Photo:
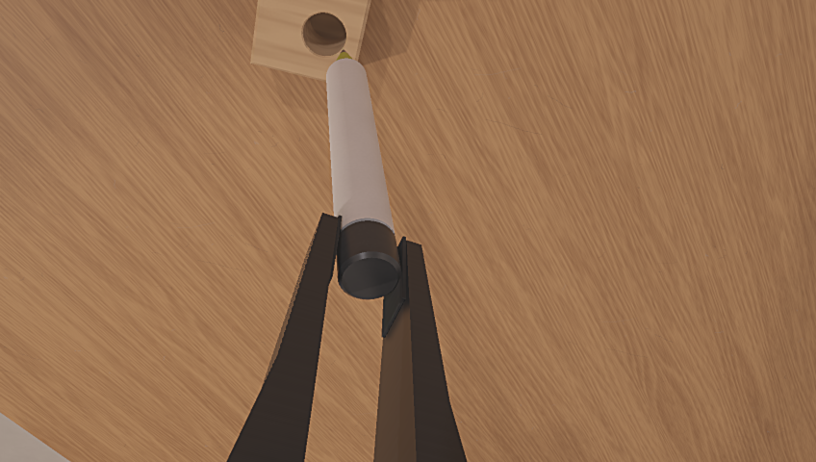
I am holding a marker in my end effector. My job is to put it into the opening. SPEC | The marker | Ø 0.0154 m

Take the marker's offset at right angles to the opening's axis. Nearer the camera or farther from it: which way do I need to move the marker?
Nearer the camera.
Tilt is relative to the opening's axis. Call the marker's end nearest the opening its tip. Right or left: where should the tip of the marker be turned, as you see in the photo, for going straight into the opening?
right
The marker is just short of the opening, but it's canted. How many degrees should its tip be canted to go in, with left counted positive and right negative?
-8°
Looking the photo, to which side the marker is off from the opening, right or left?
Right
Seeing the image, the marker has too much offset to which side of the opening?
The right
